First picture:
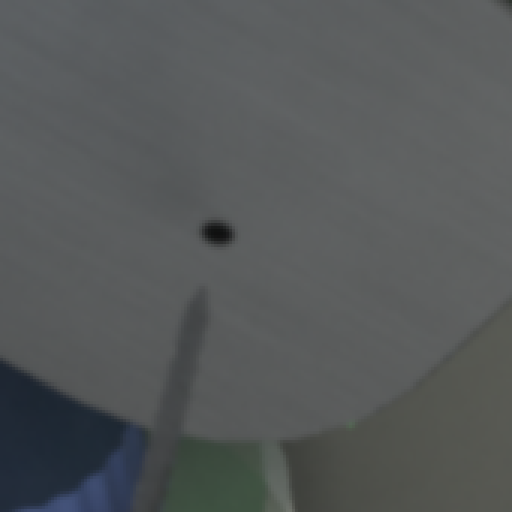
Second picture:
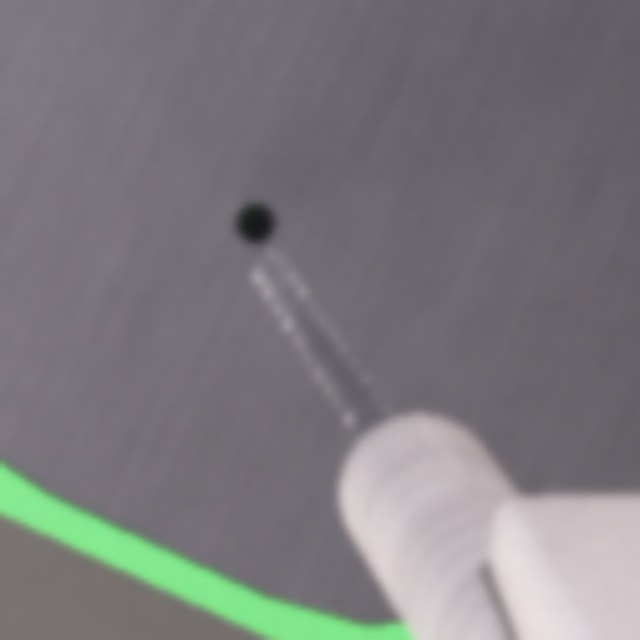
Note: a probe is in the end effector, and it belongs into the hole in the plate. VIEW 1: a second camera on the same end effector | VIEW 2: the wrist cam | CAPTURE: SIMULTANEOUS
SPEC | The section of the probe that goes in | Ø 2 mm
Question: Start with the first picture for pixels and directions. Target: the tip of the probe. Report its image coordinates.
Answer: (203, 286)

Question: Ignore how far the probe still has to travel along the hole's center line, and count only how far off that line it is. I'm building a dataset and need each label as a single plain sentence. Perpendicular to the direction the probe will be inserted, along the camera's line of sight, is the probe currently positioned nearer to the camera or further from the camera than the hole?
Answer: It is positioned further from the camera.

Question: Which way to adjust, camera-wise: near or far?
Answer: Near.

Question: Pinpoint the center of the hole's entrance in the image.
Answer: (217, 233)

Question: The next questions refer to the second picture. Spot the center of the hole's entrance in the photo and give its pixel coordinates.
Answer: (255, 223)

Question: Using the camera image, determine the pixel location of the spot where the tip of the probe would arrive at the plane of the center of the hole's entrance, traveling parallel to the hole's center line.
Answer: (237, 222)

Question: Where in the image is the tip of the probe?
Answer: (255, 248)

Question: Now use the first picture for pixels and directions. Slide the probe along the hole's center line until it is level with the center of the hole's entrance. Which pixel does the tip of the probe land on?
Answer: (214, 243)

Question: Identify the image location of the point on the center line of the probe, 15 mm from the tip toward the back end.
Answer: (164, 440)

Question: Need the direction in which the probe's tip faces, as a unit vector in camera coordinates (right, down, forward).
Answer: [0.26, -0.73, 0.64]

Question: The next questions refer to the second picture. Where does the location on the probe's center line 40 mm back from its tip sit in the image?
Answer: (468, 566)

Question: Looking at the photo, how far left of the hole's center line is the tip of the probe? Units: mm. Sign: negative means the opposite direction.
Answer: 1

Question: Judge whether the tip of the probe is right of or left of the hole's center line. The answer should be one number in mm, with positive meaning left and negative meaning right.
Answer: 1

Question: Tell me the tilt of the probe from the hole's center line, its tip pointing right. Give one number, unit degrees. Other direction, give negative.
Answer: 0
